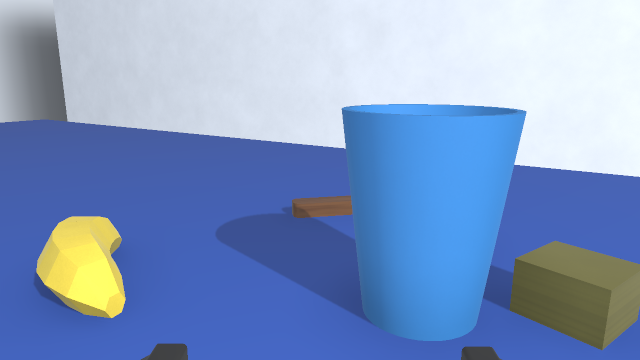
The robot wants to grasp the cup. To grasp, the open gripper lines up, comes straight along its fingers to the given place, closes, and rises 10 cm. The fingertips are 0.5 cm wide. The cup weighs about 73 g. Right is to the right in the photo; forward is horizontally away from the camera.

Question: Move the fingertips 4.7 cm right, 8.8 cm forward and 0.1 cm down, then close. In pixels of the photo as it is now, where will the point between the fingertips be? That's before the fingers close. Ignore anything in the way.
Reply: [431, 237]

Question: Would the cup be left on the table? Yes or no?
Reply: Yes
